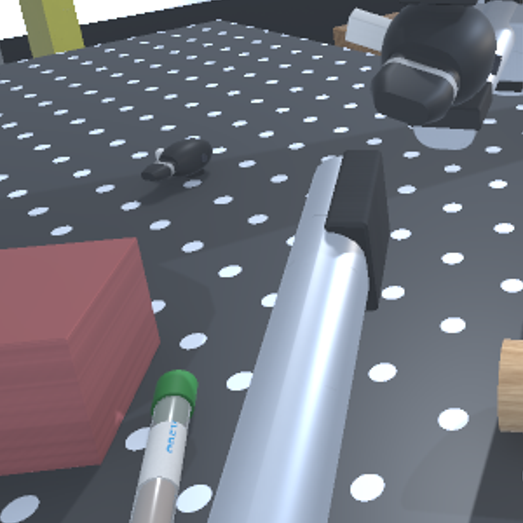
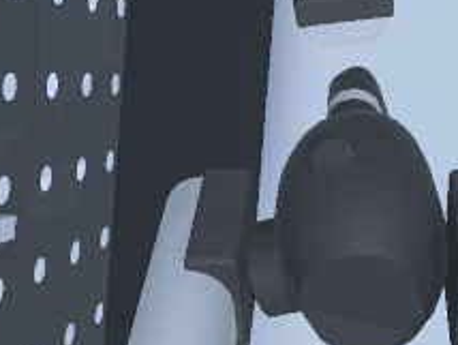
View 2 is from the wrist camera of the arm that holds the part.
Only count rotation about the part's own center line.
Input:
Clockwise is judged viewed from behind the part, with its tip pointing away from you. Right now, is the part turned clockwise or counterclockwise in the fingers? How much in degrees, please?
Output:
counterclockwise, 16 degrees
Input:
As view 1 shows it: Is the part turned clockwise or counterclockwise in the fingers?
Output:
clockwise
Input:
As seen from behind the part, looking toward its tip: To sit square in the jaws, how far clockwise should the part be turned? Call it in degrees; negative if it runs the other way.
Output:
16
